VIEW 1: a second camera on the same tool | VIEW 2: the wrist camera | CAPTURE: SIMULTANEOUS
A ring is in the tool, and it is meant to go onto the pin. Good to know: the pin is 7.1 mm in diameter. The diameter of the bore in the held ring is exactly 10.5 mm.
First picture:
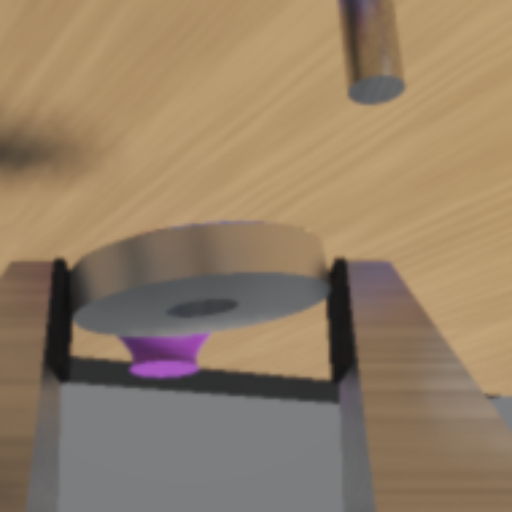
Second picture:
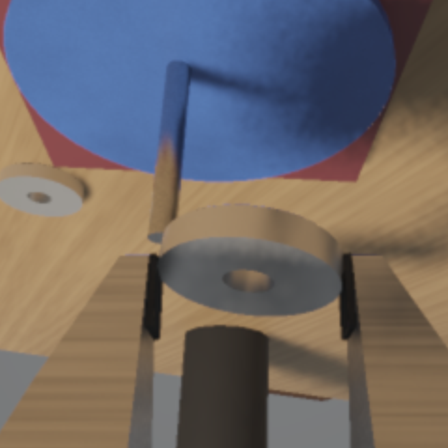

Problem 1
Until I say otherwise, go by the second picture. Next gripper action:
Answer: Tilt the ring's rear end 5° right and 3° farther from the camera, pivoting on its leading end. Shift the ring 20 mm left and 26 mm farther from the camera. Then push it straight on.
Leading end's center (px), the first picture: [196, 262]
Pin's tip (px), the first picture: [376, 90]
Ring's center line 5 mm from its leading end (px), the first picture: [201, 296]
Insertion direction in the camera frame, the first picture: [-0.03, -0.93, 0.36]
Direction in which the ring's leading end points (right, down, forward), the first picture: [-0.11, -0.95, 0.29]
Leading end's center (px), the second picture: [252, 251]
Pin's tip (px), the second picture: [161, 238]
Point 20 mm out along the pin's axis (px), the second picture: [154, 315]
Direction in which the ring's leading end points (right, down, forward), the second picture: [0.12, -0.88, 0.47]
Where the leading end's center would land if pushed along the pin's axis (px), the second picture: [254, 194]
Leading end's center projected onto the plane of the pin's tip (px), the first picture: [193, 179]
